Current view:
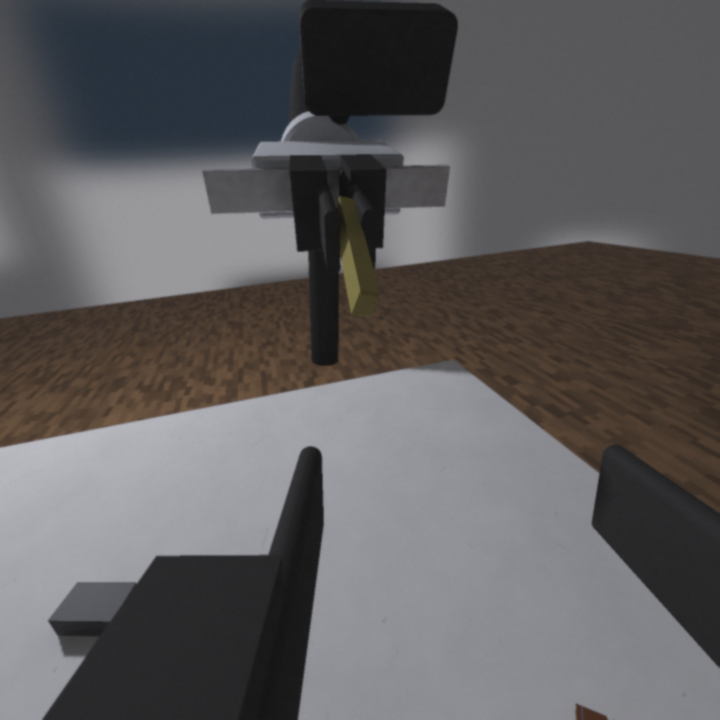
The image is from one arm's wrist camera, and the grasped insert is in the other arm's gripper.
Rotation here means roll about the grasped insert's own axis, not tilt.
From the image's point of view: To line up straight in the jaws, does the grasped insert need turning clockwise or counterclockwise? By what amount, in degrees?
counterclockwise, 15°

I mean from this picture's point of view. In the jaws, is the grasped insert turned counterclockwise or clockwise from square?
clockwise

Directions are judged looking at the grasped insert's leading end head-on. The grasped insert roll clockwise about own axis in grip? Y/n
yes
